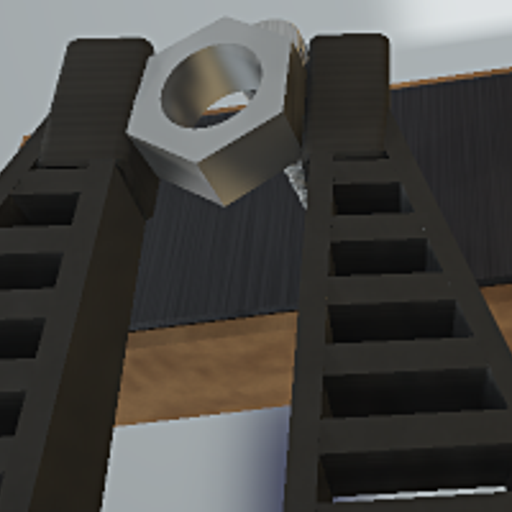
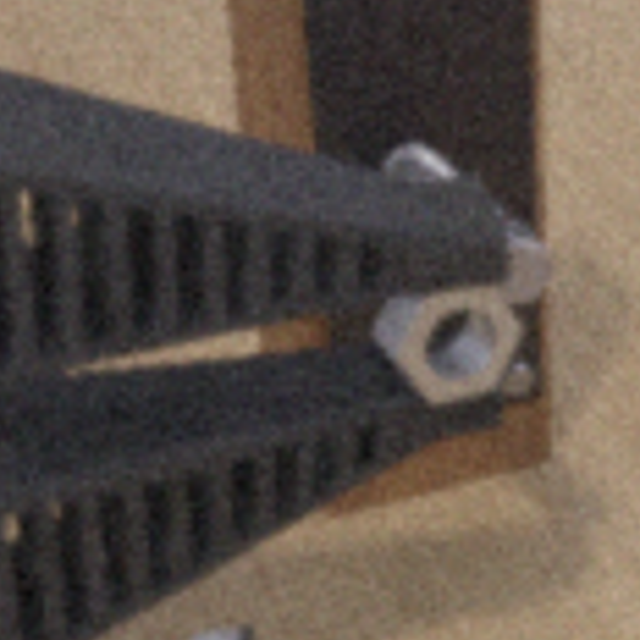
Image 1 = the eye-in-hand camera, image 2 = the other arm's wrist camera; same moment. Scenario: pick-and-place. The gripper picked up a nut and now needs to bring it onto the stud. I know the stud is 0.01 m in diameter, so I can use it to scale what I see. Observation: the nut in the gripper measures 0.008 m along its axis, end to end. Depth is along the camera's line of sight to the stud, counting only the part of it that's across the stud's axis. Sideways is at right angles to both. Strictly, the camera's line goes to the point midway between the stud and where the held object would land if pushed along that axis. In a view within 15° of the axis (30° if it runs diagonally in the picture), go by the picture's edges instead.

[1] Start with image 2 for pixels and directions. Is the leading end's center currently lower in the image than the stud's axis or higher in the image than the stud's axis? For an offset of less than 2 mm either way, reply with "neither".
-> lower
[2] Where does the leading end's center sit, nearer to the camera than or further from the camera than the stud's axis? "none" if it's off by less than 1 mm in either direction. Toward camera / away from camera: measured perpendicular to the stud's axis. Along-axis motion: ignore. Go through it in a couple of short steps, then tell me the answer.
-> Image 2: leading end at (435, 319), stud at (523, 274)
Image 1: leading end at (238, 130), stud at (263, 47)
Let g be the gap along the axis, d the offset away from image 2's camera, and s the offset downward in image 2
s ≈ 12.9 mm
In image 2 it looks -5.0 mm out along the axis: 0.57 g + 0.82 d - 0.03 s = -5.0
In image 1 it looks -6.3 mm across the axis (right is positive): 0.97 d + 0.24 s = -6.3
Solving: g = 5.8 mm, d = -9.7 mm
=> nearer
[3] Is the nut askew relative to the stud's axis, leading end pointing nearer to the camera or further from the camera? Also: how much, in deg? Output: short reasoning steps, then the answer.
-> If it were straight, the nut would be seen about 34° from end-on
It's seen about 34° from end-on
Its back end leans 34 - 34 = 0°
=> 0 deg
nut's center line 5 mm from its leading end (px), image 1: (222, 104)
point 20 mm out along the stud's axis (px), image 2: (587, 330)
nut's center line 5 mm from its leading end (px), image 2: (450, 333)
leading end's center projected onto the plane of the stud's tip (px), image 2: (418, 303)
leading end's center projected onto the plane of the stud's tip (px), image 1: (254, 158)
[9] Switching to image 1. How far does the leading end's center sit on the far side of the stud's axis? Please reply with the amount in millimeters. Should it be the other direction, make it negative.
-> -14.6
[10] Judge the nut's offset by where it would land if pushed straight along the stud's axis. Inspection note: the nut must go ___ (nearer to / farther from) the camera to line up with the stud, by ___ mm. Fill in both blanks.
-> Farther from, 14.6 mm
